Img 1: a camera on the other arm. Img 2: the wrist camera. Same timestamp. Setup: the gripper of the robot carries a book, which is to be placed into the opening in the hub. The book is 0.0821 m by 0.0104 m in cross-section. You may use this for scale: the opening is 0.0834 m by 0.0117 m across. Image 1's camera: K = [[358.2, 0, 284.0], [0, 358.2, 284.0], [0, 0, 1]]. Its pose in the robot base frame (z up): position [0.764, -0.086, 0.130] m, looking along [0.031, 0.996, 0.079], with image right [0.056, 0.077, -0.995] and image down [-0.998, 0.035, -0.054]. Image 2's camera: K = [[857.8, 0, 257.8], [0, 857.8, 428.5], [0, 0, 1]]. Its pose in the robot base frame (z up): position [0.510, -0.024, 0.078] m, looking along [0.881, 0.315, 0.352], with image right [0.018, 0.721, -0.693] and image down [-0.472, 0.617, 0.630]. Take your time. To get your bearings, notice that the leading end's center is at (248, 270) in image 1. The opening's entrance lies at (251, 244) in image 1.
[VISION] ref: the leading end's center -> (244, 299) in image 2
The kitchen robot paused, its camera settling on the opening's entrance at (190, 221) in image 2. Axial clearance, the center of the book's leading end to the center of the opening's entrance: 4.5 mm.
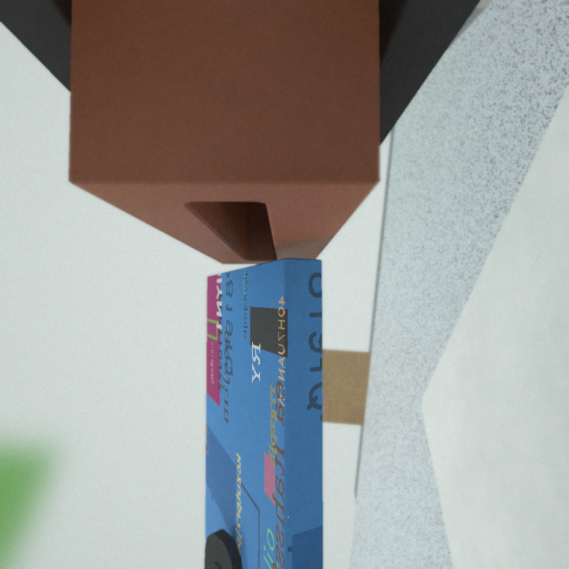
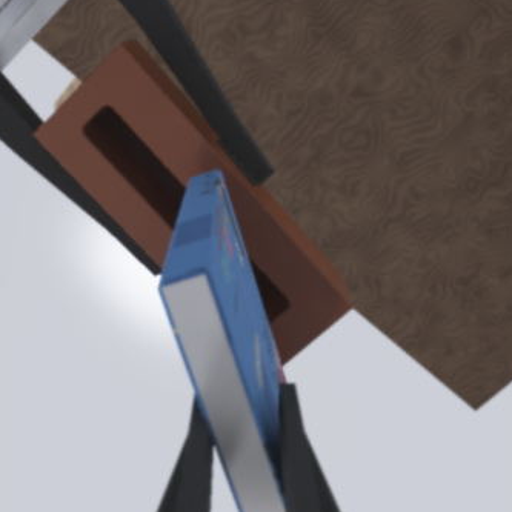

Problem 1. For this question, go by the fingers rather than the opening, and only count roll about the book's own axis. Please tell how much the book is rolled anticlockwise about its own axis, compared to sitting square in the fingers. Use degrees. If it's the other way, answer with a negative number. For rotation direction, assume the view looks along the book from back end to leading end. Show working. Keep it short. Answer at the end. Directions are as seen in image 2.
Across its leading end, its midline runs from (228, 304) to (259, 295)
Square in the fingers, that would run from (228, 300) to (260, 299)
So it's rolled about 16° anticlockwise
Answer: 16
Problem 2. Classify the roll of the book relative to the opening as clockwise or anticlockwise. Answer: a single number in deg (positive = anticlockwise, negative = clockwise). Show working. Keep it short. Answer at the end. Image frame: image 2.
Across its leading end, its midline runs from (228, 304) to (259, 295)
Matched to the opening, that would run from (232, 310) to (256, 289)
So it's rolled about 25° clockwise
Answer: -25
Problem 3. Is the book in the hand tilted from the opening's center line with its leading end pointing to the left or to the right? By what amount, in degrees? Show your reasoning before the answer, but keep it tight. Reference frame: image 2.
Leading end at (244, 299)
50 mm back along its center line: (245, 355)
If it were straight, that would be at (245, 355)
The difference has a component of 0.0 px to the left
At about 3.74 px/mm, that's 0.0 / 3.74 = 0.0 mm
Its back end leans asin(0.0 / 50) = 0° that way
Answer: 0 degrees
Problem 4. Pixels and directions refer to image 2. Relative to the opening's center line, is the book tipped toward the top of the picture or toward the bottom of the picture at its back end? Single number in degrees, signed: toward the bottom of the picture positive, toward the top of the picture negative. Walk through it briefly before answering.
Leading end at (244, 299)
50 mm back along its center line: (245, 355)
If it were straight, that would be at (245, 355)
The difference has a component of 0.0 px toward the bottom of the picture
At about 3.5 px/mm, that's 0.0 / 3.5 = 0.0 mm
Its back end leans asin(0.0 / 50) = 0° that way
Answer: 0
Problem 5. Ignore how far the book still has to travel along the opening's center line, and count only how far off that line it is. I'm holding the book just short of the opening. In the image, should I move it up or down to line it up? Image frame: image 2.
up
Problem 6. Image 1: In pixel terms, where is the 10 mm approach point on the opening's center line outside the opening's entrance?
(251, 283)
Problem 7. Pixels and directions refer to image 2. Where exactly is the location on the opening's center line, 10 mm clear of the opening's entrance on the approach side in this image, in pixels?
(189, 228)
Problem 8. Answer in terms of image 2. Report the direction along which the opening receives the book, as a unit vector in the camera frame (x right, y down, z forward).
[-0.02, -0.44, 0.90]
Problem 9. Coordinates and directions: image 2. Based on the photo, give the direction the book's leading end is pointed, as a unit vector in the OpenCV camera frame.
[-0.02, -0.44, 0.90]
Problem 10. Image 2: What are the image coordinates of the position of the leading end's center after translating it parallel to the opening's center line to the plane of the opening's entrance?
(244, 295)
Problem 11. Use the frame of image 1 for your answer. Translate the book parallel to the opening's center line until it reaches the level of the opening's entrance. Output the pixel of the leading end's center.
(248, 257)
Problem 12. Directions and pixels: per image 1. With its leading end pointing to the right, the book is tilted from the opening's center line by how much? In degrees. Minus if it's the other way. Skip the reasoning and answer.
0
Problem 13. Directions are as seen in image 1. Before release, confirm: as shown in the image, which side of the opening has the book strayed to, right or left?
Left
